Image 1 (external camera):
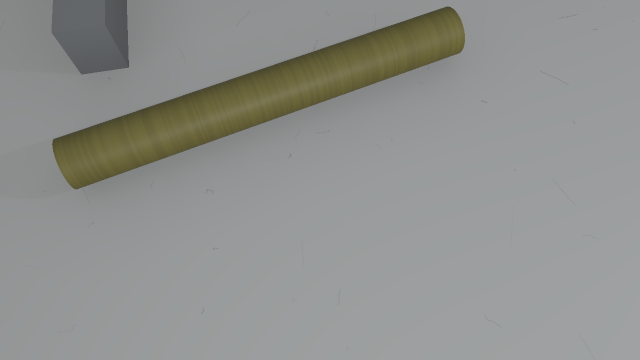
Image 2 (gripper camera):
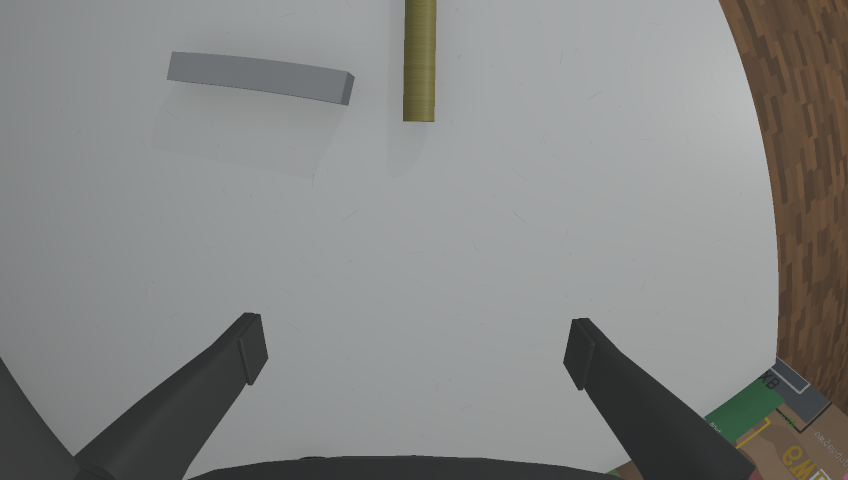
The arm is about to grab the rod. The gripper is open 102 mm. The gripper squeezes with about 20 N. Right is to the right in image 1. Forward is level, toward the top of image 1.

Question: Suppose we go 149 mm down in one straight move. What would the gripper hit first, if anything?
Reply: Nothing
